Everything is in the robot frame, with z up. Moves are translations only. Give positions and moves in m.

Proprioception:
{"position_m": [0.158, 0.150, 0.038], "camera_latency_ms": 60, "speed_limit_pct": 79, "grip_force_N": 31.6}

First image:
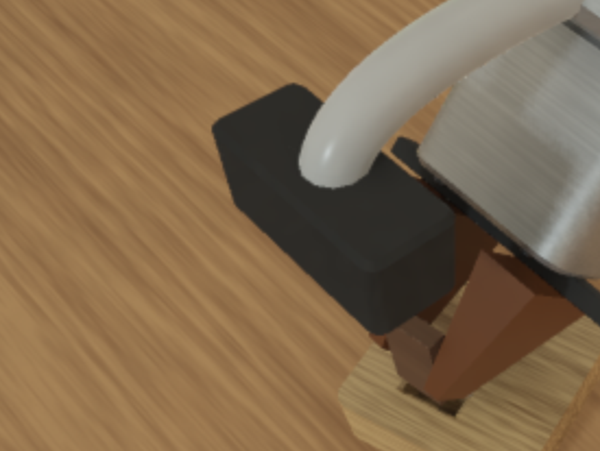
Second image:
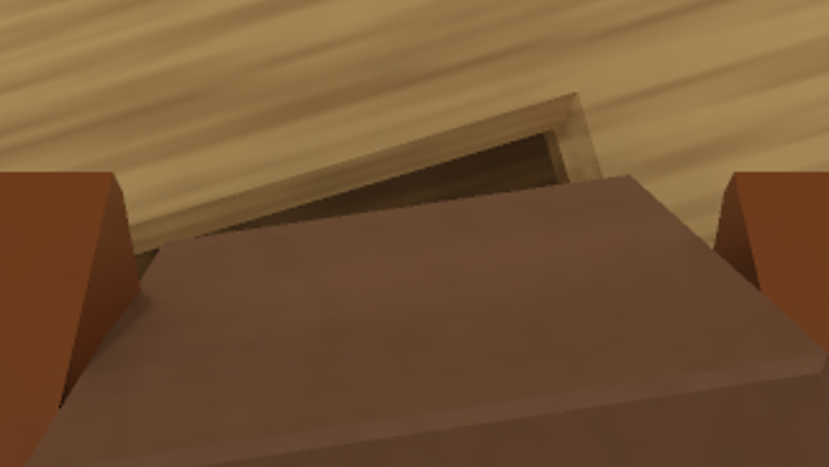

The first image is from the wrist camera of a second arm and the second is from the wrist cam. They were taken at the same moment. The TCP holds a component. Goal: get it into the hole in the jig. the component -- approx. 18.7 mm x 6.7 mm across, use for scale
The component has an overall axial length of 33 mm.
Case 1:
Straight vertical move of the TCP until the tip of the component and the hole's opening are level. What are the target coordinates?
[0.158, 0.150, 0.035]
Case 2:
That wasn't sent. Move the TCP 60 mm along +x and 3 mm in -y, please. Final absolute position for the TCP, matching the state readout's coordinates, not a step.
[0.218, 0.147, 0.038]
